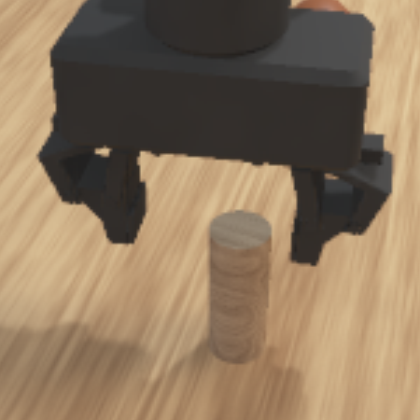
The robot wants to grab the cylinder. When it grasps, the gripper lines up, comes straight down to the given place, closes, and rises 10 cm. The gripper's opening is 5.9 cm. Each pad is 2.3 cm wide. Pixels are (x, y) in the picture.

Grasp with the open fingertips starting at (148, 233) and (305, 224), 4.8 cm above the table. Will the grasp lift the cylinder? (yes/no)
yes
